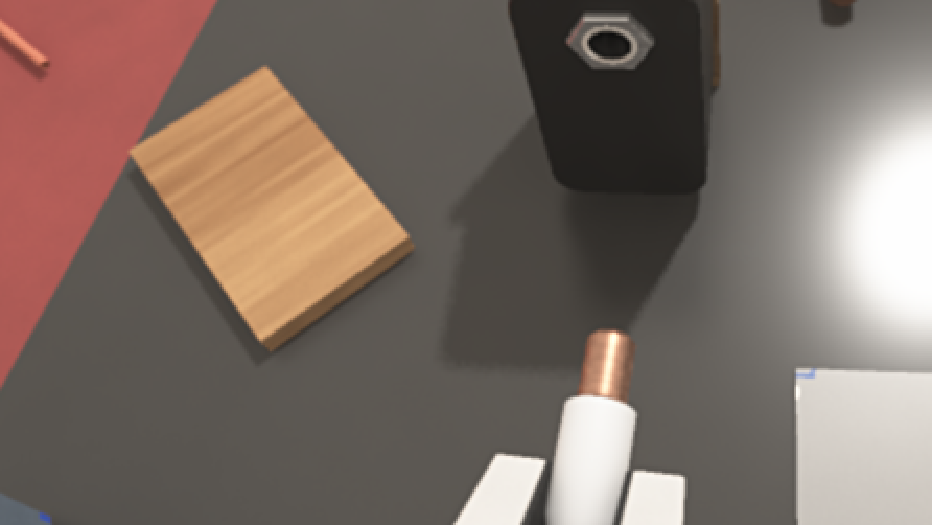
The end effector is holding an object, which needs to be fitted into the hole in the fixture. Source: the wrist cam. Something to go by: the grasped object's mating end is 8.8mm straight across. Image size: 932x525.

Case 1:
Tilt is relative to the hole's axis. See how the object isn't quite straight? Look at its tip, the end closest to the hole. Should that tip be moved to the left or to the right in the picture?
Left

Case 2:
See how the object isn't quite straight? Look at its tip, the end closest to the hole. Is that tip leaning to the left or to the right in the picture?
Right

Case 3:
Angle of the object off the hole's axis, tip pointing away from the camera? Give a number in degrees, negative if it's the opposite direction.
-0.8

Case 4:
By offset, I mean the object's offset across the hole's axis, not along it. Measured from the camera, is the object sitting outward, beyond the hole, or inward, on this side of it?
Outward
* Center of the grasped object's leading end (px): [612, 336]
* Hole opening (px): [609, 45]
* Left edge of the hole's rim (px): [587, 42]
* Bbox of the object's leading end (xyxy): [596, 329, 629, 343]
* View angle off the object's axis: 66.9°
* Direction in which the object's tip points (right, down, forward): [0.14, -0.85, 0.51]

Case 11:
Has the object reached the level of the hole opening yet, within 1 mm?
No
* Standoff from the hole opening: 62.3 mm
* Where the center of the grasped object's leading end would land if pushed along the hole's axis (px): [641, 66]
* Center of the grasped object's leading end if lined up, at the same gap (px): [574, 318]
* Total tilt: 3.3°
